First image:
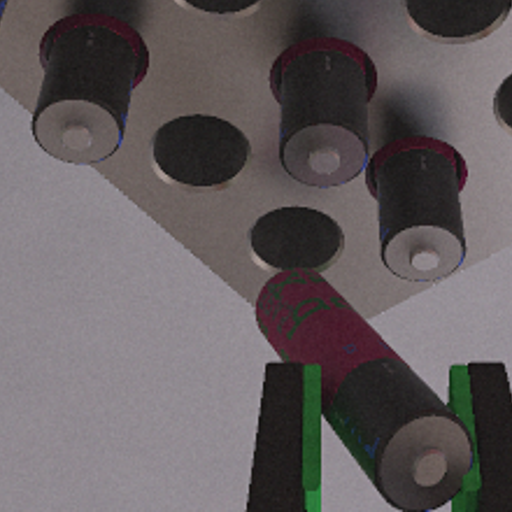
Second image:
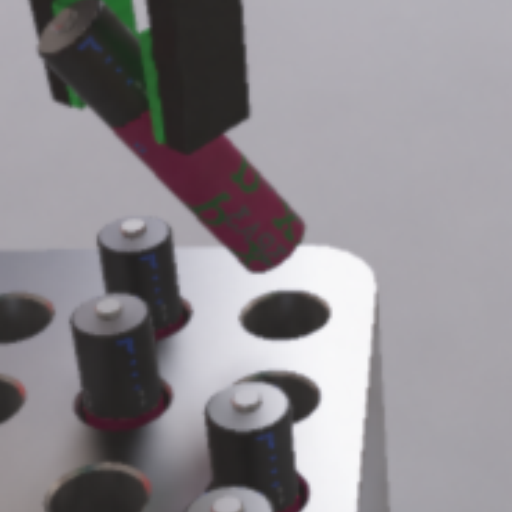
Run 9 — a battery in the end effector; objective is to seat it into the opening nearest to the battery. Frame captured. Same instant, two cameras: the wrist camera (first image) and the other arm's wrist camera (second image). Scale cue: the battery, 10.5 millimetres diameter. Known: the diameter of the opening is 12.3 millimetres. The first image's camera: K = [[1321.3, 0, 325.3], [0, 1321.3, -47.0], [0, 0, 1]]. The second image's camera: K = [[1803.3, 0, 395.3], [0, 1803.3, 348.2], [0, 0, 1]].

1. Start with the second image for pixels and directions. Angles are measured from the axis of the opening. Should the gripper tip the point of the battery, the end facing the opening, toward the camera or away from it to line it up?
Toward the camera

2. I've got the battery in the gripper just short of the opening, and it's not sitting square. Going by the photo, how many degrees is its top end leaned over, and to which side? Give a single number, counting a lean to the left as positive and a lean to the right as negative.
31.8°
